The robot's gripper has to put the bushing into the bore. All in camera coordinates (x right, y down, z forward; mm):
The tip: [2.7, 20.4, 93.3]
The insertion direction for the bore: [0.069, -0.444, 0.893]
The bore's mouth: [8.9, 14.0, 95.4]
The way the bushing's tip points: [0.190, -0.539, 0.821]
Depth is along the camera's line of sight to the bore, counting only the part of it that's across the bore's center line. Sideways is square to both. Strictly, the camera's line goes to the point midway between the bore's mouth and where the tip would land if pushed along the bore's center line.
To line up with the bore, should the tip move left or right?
right
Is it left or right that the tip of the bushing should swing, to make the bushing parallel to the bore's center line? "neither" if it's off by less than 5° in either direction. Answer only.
left
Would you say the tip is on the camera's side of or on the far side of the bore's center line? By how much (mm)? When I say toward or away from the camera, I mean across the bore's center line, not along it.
far side, 5 mm
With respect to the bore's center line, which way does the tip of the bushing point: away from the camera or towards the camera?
towards
